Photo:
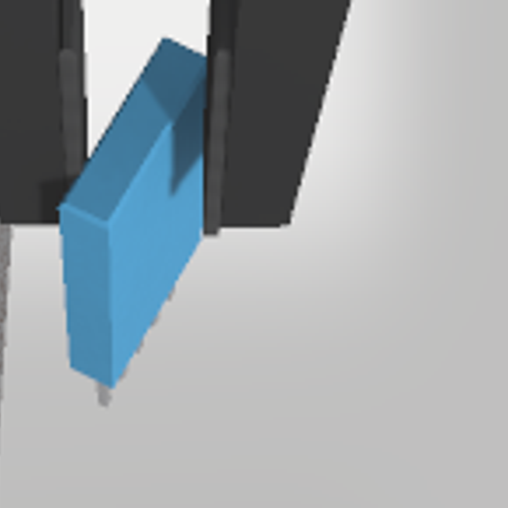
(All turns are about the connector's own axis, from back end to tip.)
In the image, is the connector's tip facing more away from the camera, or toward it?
away
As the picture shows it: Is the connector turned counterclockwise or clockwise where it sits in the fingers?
clockwise
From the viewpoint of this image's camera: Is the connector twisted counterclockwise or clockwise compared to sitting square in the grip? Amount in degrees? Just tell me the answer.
clockwise, 28 deg
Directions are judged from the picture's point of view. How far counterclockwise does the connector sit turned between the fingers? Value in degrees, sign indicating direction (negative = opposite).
-28
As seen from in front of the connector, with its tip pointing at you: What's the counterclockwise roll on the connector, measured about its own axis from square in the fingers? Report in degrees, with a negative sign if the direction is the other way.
28
